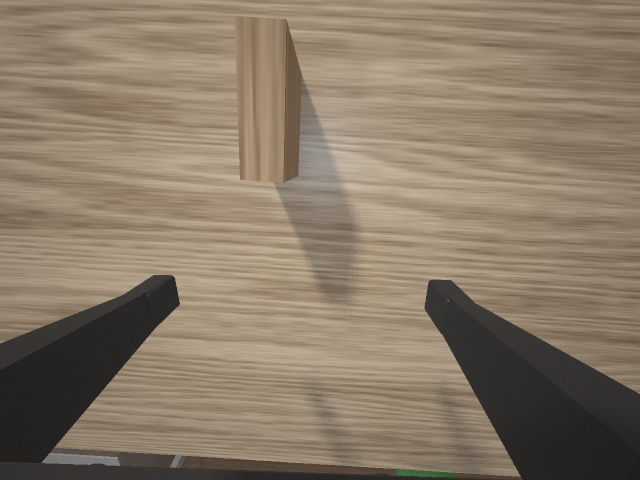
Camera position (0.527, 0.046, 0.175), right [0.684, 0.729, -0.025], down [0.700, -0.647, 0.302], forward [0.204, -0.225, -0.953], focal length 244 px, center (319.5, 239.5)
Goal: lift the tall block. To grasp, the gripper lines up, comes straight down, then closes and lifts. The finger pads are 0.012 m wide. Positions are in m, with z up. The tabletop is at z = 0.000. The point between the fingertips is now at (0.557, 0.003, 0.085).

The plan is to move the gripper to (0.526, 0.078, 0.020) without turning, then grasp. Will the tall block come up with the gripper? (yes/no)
no
